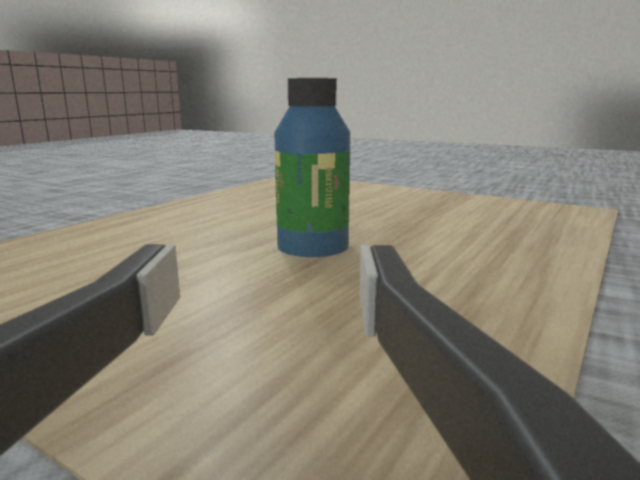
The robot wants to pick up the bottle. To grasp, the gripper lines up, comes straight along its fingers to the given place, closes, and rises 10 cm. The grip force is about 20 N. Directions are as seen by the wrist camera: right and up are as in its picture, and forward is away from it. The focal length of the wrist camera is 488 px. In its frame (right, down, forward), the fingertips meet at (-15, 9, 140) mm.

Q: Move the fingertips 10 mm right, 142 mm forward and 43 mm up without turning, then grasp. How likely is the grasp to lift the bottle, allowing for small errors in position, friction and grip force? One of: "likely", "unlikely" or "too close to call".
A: too close to call
